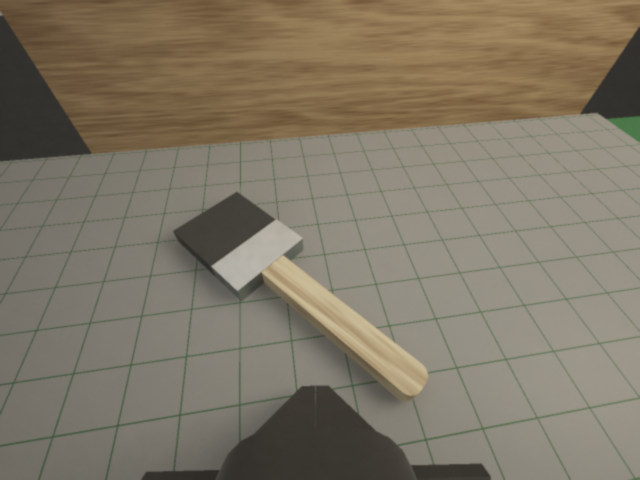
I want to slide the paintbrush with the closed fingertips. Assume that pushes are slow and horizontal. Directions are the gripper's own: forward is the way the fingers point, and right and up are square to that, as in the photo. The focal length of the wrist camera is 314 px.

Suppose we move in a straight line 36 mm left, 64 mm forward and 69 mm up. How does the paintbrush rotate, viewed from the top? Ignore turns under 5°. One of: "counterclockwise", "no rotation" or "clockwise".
no rotation

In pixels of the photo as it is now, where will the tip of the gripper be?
[260, 245]

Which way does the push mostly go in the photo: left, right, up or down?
up

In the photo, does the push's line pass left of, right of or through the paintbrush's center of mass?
Through it

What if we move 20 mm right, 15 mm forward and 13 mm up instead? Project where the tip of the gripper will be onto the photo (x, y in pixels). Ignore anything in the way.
[351, 354]

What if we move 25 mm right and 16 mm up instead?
[365, 359]
